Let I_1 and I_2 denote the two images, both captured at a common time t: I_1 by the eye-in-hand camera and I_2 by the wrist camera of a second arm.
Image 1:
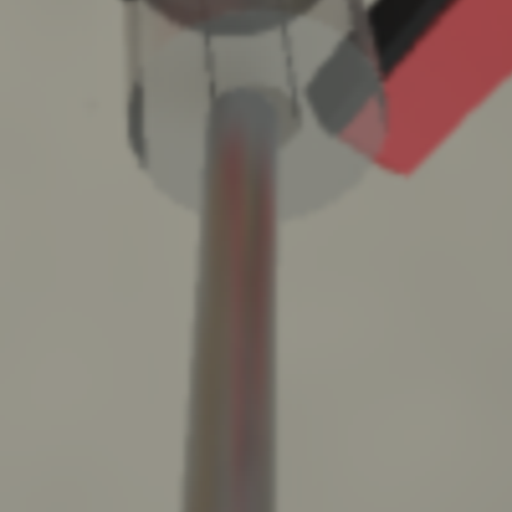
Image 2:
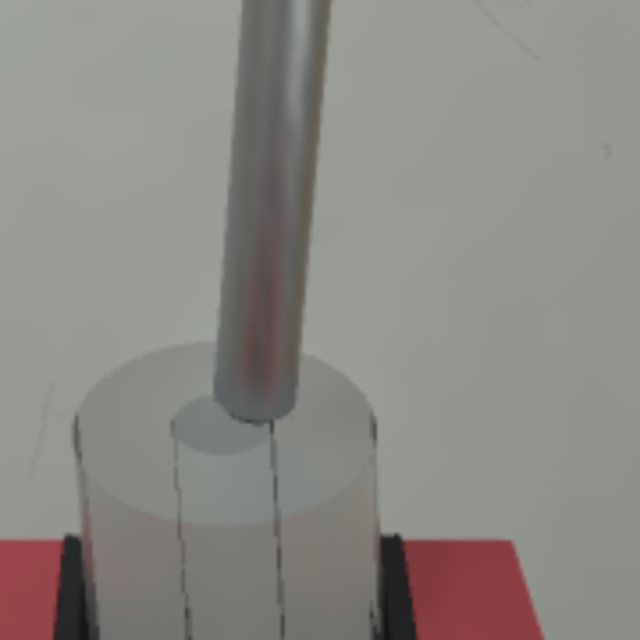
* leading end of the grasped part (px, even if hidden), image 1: [242, 113]
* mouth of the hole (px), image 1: [256, 120]
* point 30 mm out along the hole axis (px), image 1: [295, 423]
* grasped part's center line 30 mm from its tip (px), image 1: [232, 385]
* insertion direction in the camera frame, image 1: [0.03, -0.44, 0.90]
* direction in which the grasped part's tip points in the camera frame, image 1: [0.12, -0.36, 0.92]
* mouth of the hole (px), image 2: [222, 423]
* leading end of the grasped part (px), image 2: [253, 406]
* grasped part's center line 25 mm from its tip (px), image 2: [285, 14]
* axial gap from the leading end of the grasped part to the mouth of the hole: 1.6 mm
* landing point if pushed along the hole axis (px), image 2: [255, 429]
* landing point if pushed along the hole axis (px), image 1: [241, 100]
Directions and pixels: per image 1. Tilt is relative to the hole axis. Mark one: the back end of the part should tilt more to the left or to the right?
right
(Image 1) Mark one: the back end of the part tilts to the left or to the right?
left
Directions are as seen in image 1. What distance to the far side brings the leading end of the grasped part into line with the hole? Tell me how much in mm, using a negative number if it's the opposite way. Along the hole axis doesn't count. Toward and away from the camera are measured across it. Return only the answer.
1.8
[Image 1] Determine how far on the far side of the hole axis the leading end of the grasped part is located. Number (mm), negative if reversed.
-1.8
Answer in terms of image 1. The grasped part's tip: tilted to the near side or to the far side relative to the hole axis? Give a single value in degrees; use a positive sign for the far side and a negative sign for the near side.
5
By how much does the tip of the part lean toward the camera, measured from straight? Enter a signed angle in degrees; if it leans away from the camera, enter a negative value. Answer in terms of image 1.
-5°
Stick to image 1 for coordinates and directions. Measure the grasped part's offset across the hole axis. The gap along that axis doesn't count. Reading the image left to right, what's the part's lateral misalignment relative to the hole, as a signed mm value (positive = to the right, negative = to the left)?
-0.9 mm
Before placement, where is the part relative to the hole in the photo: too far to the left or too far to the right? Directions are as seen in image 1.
It's too far to the left.
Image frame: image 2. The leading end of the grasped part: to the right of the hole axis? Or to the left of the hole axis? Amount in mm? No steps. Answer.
right, 1.9 mm
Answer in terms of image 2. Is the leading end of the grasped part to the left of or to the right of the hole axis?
right
